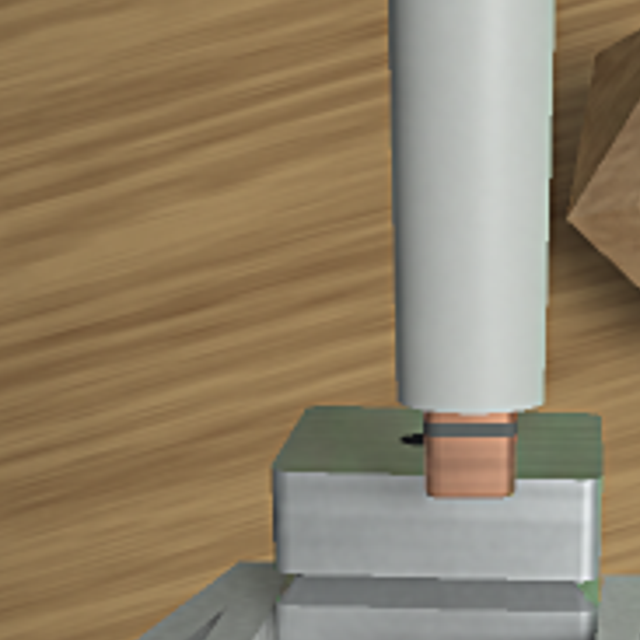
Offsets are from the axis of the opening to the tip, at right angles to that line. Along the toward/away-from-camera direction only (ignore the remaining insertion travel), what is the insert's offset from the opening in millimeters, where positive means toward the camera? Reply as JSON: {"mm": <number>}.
{"mm": 14}
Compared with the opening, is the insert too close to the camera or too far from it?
Too close
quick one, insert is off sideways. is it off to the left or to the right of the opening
to the right
